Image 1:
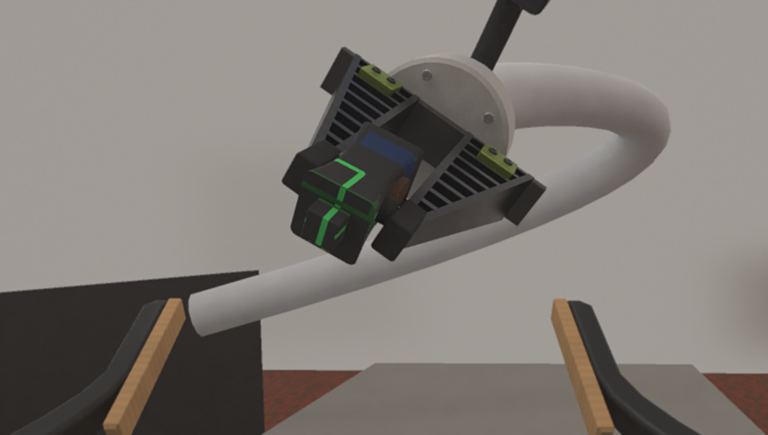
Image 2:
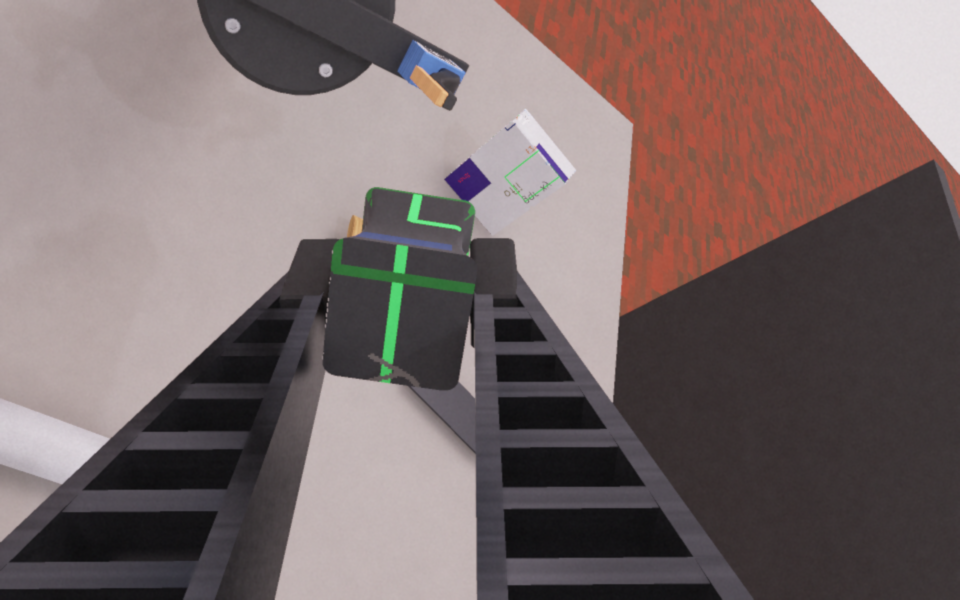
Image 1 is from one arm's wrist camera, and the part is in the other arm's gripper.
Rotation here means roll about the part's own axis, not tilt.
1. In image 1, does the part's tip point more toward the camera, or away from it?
Toward
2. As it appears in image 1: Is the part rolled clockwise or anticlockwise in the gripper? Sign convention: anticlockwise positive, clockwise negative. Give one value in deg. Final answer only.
9
